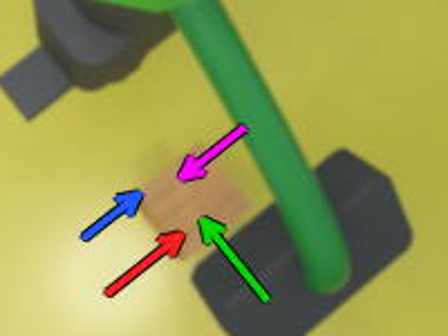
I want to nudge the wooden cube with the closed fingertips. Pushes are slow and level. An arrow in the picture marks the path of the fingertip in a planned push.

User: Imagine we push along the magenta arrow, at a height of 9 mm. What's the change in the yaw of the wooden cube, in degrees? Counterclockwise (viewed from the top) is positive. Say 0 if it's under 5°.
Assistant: 17
